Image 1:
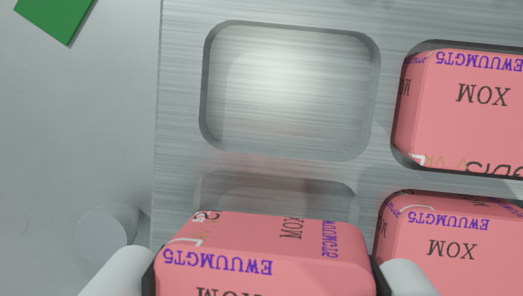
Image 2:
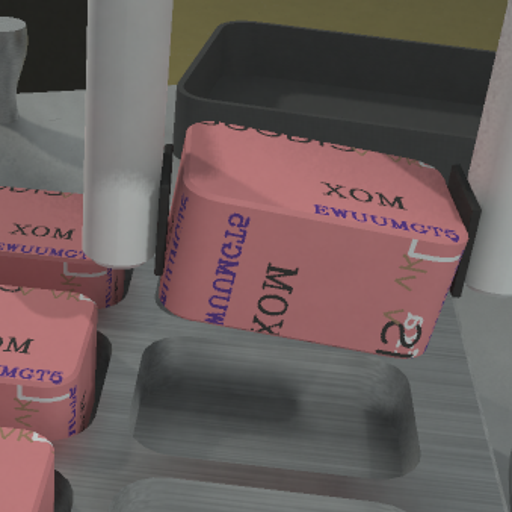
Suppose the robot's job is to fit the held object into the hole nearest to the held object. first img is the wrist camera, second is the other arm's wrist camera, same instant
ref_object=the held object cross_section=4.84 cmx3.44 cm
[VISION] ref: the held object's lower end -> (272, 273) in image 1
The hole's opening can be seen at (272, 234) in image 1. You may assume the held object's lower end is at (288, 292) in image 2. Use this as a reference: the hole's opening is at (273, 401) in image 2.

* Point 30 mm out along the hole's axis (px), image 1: (272, 280)
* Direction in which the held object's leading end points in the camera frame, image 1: [0.16, -0.19, 0.97]
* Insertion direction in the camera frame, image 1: [0.03, -0.19, 0.98]
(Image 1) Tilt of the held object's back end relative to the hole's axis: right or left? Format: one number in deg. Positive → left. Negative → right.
7.1
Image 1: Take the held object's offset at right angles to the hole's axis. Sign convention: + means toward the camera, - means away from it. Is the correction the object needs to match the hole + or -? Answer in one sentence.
The correction is +.
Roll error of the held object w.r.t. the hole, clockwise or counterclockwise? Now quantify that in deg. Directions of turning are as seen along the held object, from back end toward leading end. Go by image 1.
Counterclockwise, 3.3°
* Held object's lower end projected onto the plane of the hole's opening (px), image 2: (273, 397)
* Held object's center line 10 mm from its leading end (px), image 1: (266, 293)
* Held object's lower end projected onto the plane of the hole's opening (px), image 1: (272, 237)
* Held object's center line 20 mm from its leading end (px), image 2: (316, 195)
